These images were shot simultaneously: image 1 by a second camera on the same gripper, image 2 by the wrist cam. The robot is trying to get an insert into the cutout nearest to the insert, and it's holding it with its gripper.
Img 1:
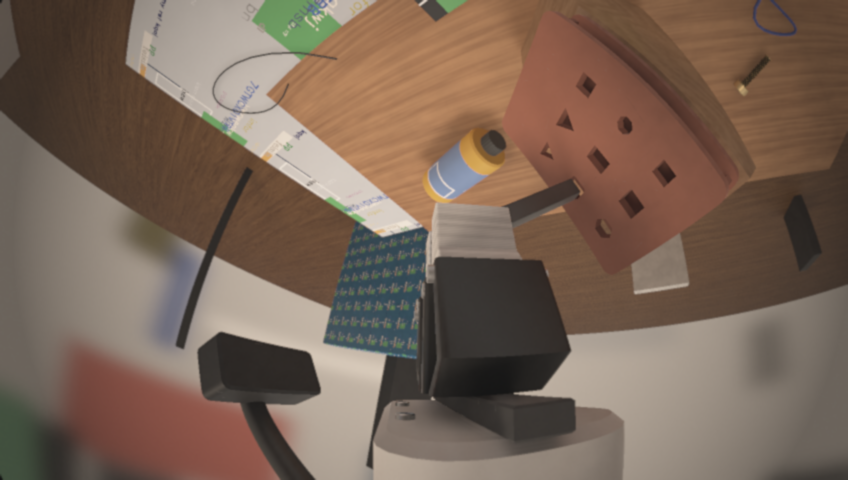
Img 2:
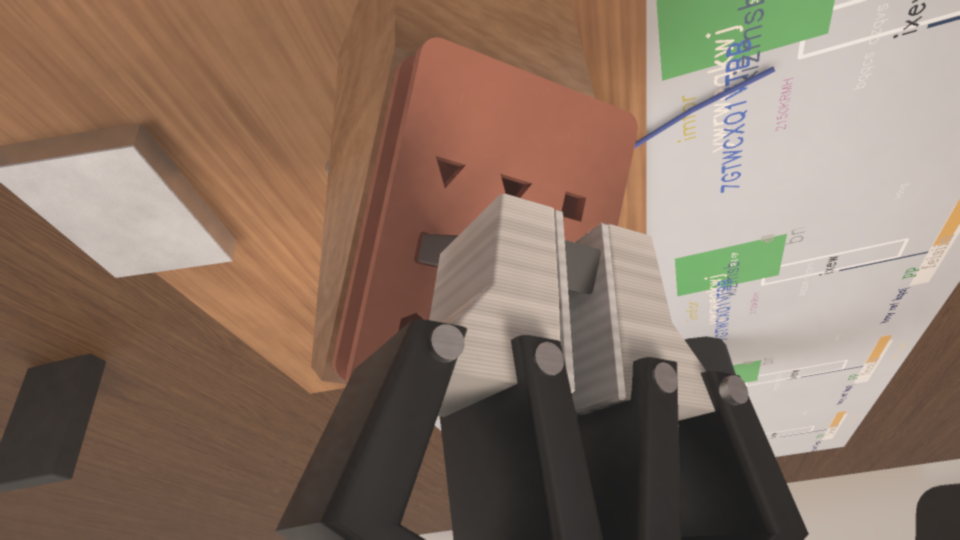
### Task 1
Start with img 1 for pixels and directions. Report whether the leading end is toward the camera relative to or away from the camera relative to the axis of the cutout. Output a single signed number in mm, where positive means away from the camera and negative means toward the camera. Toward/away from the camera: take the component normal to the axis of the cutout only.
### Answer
+0.1
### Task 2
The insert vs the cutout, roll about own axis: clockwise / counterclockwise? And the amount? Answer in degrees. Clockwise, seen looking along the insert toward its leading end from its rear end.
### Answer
0°
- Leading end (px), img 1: x=571, y=189
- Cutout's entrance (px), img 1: x=575, y=188
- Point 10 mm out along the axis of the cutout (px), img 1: x=560, y=194
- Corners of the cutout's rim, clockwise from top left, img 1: x=573, y=174, x=585, y=190, x=576, y=200, x=565, y=185
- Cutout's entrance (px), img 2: x=431, y=249
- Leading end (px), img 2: x=434, y=250
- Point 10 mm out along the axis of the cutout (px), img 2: x=445, y=251
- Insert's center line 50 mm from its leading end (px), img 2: x=525, y=261
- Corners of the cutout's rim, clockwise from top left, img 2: x=420, y=230, x=449, y=237, x=443, y=268, x=413, y=262
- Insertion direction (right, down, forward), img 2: [-0.41, -0.07, 0.91]
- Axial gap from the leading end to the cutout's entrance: 2.2 mm
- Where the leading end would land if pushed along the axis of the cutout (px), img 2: x=431, y=250
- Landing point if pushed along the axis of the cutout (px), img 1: x=575, y=188
